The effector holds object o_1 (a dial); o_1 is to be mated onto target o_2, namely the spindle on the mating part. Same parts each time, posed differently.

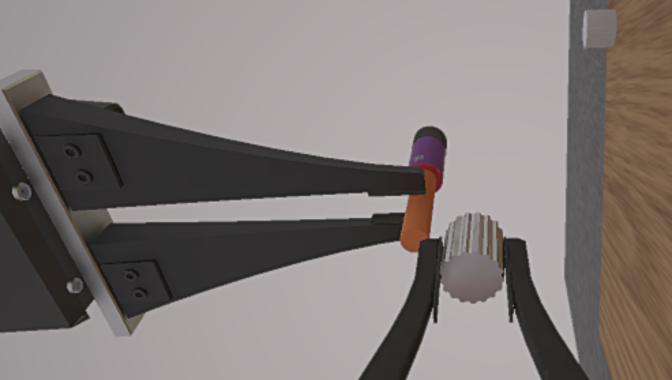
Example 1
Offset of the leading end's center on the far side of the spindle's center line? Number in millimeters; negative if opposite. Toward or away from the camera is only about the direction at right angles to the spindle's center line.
-7
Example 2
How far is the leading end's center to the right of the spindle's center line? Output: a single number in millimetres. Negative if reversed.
18

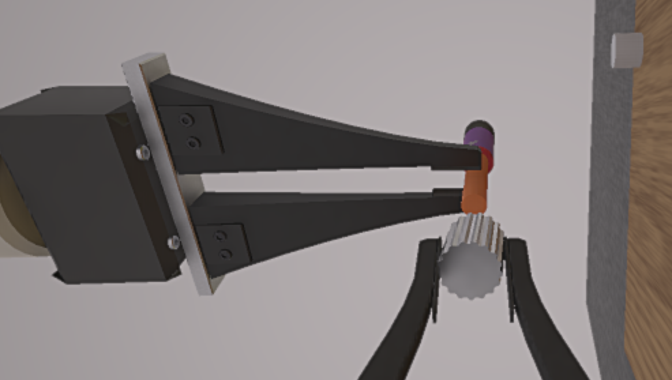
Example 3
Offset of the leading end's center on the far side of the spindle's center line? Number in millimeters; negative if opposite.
-4
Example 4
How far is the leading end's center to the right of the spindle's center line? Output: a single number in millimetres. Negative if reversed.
1

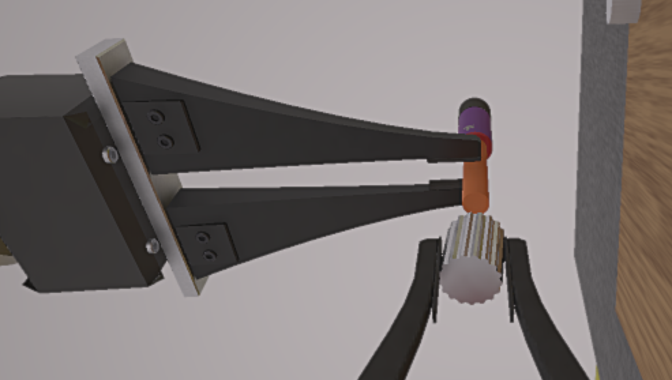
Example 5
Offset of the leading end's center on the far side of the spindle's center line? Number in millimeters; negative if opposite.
-1
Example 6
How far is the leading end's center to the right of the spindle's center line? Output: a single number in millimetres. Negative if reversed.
0

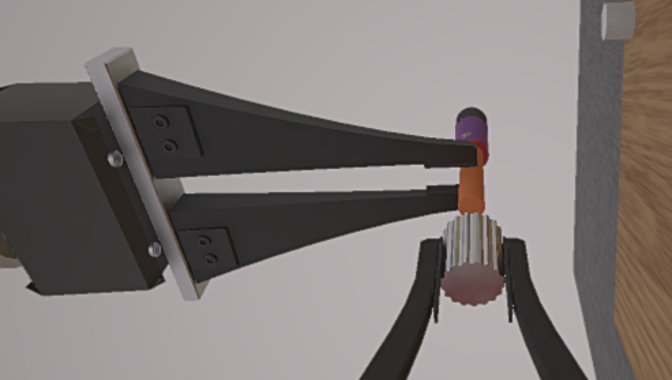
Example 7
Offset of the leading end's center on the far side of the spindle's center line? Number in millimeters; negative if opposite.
-4
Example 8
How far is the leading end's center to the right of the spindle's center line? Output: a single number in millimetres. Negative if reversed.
0

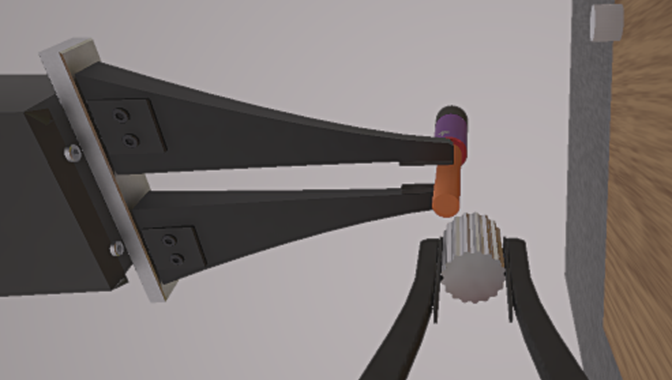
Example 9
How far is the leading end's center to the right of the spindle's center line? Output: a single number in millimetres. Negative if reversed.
8

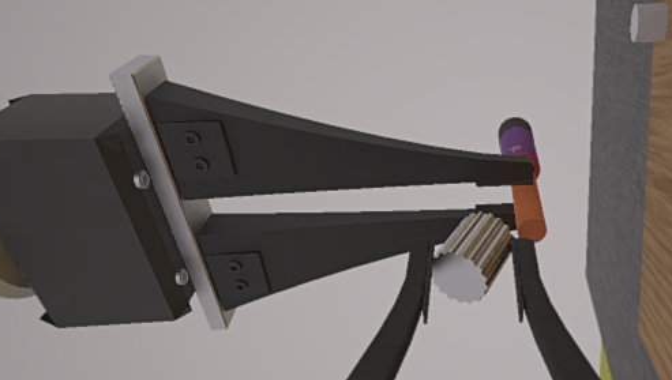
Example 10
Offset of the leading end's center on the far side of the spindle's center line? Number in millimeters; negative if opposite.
-3
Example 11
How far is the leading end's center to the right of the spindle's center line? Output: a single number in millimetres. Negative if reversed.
-13

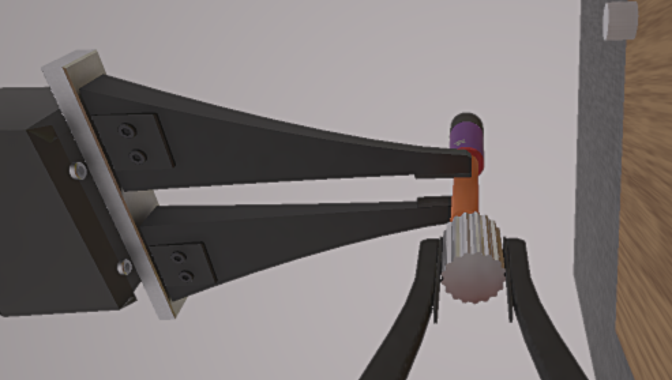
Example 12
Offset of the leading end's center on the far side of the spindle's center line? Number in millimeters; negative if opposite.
-1
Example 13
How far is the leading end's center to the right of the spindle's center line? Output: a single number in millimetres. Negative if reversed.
2

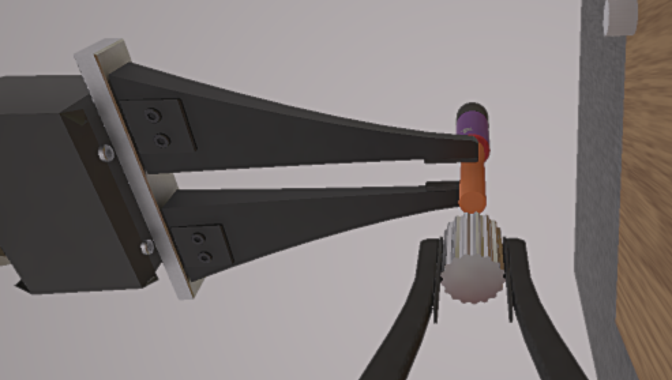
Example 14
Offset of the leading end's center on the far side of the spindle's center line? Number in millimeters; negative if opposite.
0
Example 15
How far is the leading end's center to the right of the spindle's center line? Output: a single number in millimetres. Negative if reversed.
0
